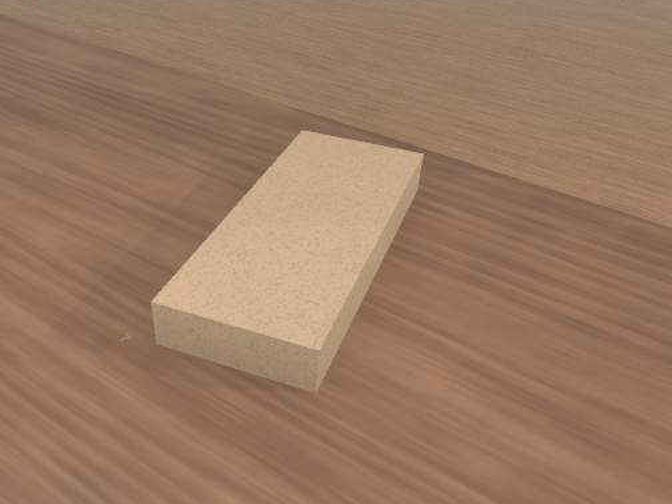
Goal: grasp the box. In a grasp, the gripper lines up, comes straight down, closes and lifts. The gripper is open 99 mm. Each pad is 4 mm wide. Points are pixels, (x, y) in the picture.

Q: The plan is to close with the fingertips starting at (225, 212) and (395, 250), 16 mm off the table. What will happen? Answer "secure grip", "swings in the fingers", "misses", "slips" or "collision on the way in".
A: secure grip
